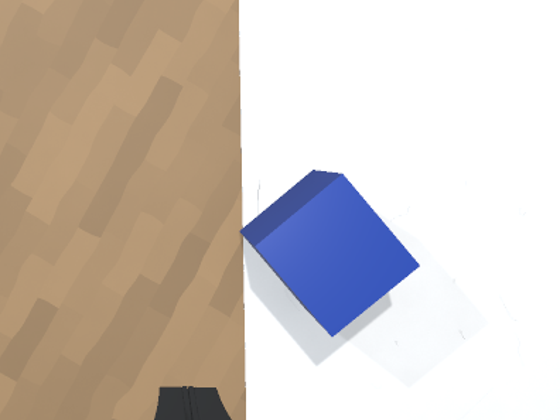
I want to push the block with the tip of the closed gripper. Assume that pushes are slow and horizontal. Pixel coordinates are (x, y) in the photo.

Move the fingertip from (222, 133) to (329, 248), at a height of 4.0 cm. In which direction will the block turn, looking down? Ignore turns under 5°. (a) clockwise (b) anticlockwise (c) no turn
c
